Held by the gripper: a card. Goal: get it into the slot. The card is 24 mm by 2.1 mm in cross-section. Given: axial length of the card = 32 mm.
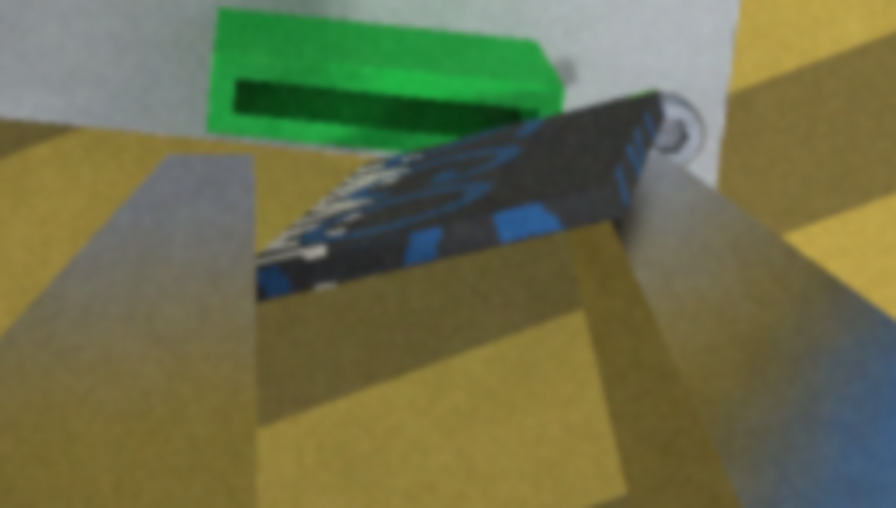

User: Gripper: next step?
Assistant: Tilt the card's rear end 15.0° right and 13.9° away from the camera, pivoting on its leading end. Twist it 24.9° clockwise, as seen from its rear end. Move the card 8.8 mm left and 3.7 mm toward the camera. Then guide it straight in.
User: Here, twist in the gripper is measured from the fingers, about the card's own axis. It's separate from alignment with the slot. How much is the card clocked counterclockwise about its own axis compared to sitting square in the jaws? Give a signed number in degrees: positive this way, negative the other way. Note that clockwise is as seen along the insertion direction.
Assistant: 17.5
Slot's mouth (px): [386, 111]
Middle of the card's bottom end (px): [512, 139]
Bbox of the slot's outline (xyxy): [231, 77, 540, 145]
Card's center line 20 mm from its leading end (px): [461, 199]
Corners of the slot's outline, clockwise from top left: [235, 77], [540, 109], [535, 145], [231, 113]
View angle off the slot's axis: 19.4°
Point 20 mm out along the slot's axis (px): [410, 208]
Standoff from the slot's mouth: 4.8 mm
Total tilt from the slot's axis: 20.4°
